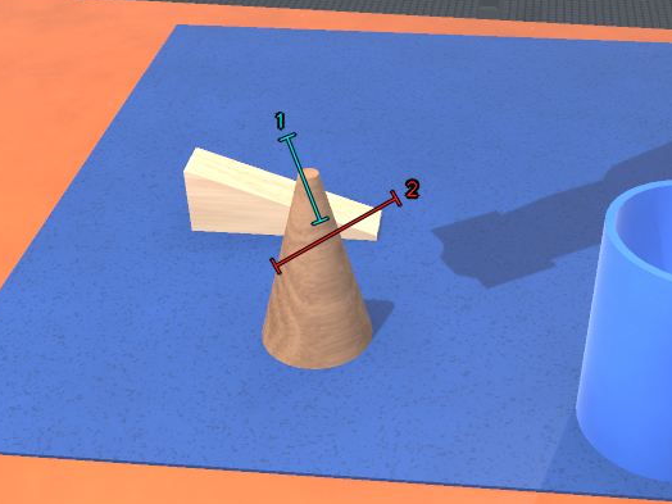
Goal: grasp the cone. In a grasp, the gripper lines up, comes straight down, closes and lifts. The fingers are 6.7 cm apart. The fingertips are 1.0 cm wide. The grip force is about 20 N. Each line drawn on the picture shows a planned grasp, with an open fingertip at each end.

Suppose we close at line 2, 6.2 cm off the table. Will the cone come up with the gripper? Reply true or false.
false
